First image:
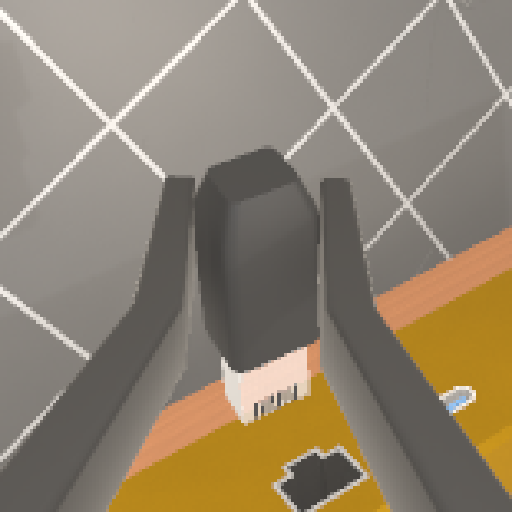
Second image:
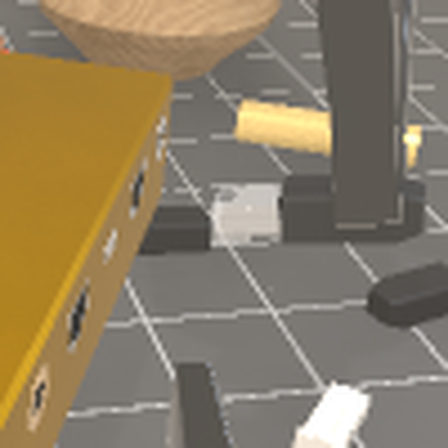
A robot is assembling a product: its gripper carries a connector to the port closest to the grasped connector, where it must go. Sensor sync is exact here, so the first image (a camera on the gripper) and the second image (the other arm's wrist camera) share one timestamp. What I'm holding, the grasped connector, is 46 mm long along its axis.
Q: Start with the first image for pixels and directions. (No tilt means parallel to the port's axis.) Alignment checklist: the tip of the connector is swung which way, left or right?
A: left
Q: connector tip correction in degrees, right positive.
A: 5
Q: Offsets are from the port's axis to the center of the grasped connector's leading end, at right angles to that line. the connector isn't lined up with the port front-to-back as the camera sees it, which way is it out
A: back, away from the camera
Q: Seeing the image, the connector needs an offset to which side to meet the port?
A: The right
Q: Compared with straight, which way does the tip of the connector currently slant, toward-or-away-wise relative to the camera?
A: Away from the camera
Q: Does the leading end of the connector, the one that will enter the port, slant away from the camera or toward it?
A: away
